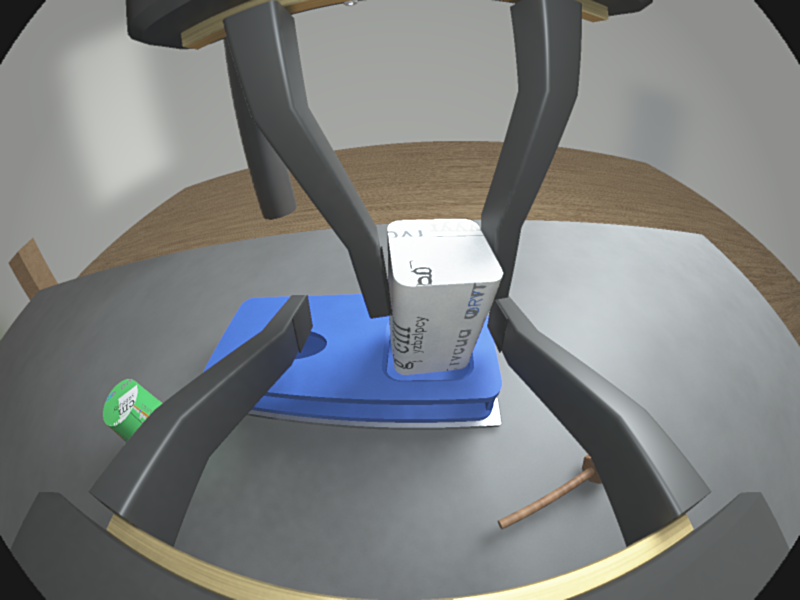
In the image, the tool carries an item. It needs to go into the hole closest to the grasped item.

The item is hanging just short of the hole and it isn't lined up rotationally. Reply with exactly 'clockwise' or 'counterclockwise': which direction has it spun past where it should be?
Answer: counterclockwise
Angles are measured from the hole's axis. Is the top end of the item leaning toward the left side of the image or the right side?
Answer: Right side
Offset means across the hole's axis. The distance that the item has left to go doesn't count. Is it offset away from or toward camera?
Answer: Toward
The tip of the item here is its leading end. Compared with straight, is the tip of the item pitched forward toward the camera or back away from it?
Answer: The tip is pitched back away from the camera.
